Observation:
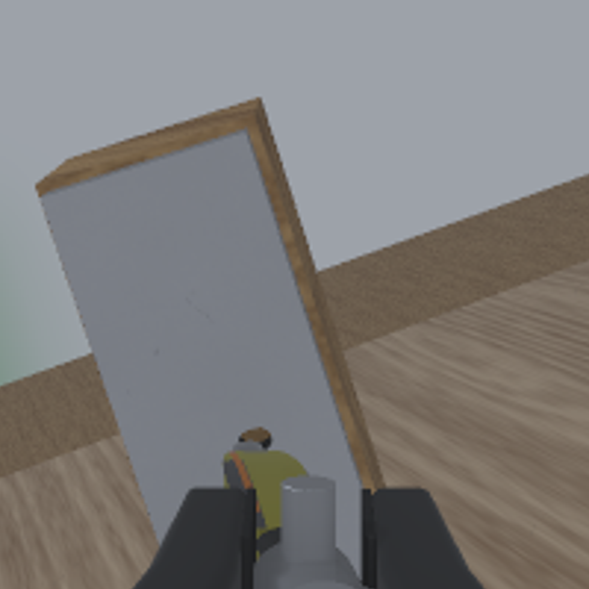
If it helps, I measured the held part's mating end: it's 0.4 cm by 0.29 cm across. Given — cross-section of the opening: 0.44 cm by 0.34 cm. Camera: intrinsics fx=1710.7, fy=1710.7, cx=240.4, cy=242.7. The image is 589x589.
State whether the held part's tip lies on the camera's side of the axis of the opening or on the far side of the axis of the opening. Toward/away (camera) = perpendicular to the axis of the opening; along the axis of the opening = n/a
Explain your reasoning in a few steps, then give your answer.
Tip at (247, 452), opening at (255, 441)
Gap along the axis ≈ 11.1 mm
Pushed straight in, it lands at (250, 428)
Its miss has a component of 12.1 px towards the camera
Scale that way ≈ 7.42 px/mm
Offset = 12.1 / 7.42 = 1.6 mm
=> camera's side
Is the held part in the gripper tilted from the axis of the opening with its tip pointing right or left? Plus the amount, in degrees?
8° left
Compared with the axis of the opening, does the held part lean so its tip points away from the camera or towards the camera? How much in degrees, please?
3° away
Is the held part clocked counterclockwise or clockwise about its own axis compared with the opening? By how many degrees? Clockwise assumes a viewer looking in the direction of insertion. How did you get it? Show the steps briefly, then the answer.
Across its tip, its midline runs from (231, 452) to (263, 451)
Matched to the opening, that would run from (232, 457) to (262, 446)
So it's rolled about 17° clockwise
=> 17° clockwise
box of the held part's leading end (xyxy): [231, 440, 263, 463]
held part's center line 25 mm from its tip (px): (270, 507)
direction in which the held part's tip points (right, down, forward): [-0.10, -0.12, 0.99]
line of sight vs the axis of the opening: 16°
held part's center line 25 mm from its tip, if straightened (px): (239, 515)
